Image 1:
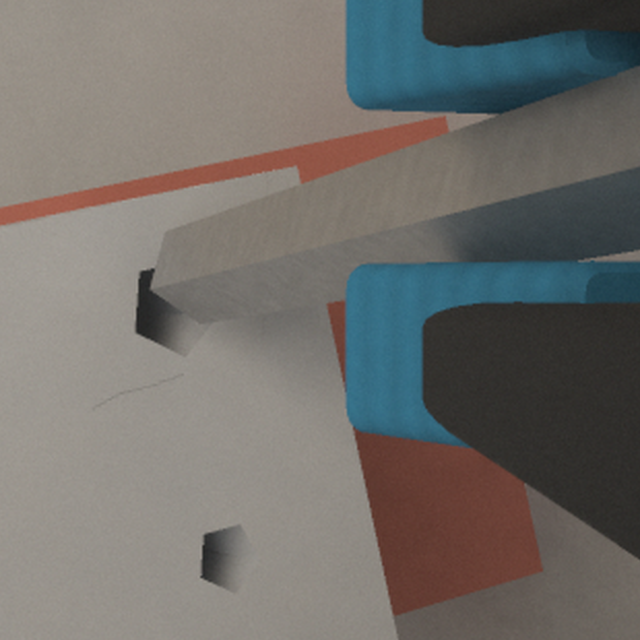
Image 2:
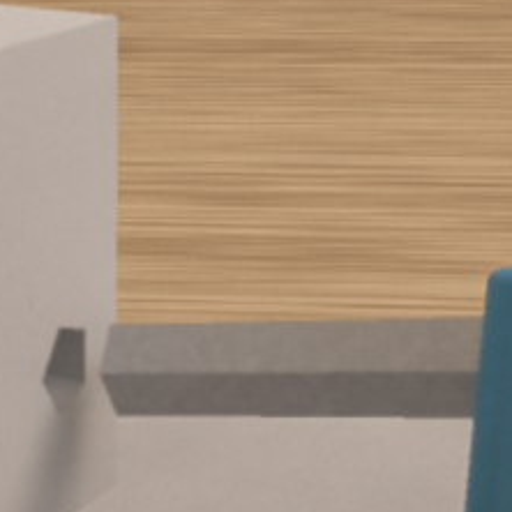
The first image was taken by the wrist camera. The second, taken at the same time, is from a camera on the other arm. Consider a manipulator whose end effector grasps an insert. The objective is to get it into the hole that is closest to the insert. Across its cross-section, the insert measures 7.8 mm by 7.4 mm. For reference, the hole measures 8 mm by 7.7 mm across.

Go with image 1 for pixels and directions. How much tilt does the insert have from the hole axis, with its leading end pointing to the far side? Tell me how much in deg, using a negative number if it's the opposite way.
11.0

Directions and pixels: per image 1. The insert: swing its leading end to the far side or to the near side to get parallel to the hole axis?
Near side

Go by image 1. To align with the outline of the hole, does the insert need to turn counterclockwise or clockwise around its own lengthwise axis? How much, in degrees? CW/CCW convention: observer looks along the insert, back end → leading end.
Counterclockwise, 11.3 degrees

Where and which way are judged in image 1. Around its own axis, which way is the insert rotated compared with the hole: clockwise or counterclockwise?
Clockwise

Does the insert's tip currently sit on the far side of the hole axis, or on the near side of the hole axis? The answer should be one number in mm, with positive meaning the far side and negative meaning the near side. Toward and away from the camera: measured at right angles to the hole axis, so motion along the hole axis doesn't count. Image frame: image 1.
-0.2

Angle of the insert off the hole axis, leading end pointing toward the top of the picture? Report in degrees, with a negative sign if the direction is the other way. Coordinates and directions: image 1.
-3.6

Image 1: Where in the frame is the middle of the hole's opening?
x=174, y=306

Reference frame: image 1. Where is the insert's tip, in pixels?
x=197, y=272

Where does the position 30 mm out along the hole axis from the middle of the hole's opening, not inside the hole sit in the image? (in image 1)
x=465, y=289

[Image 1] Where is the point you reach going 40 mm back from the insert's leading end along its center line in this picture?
x=528, y=187

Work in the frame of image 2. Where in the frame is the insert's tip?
x=119, y=368

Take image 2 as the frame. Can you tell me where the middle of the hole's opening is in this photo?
x=66, y=367

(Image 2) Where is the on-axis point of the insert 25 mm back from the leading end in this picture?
x=402, y=366

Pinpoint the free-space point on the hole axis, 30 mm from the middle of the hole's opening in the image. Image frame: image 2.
x=401, y=442

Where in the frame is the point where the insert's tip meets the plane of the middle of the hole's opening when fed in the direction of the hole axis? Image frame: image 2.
x=81, y=359

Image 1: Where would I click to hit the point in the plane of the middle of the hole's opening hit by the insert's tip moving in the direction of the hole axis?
x=169, y=275

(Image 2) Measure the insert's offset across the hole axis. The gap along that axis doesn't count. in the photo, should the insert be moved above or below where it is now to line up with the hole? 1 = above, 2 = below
2

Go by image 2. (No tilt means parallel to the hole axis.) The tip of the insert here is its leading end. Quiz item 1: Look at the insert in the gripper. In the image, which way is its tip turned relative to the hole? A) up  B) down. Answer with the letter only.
B
